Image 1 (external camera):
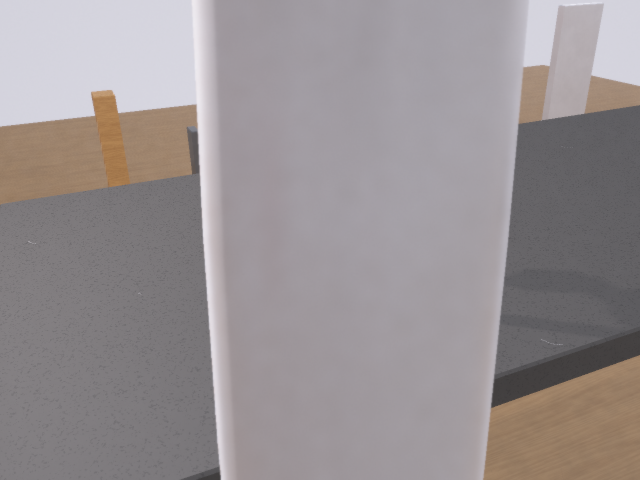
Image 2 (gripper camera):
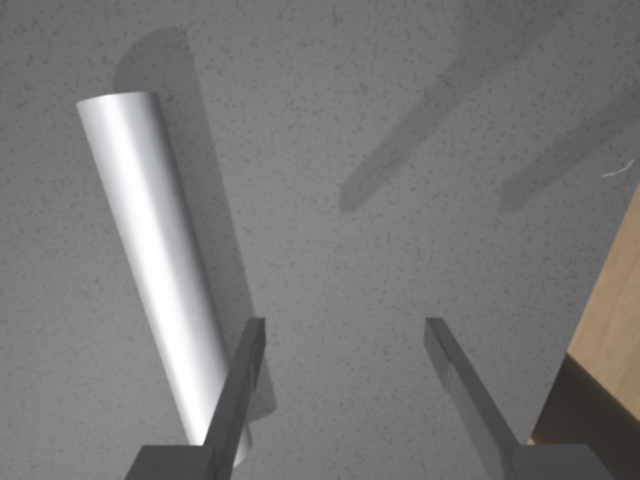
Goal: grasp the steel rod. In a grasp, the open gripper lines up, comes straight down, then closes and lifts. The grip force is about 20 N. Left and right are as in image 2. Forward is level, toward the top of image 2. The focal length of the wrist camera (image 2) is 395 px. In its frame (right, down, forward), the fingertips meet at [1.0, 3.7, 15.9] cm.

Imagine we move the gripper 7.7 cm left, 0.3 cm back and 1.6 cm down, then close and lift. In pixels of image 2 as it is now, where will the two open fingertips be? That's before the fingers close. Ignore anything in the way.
[98, 318] and [242, 318]

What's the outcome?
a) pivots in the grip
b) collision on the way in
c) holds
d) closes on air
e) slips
d

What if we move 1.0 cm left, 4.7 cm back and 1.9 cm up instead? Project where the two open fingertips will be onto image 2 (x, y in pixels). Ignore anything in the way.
[239, 460] and [401, 460]

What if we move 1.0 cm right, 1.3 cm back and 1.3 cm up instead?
[289, 378] and [456, 378]
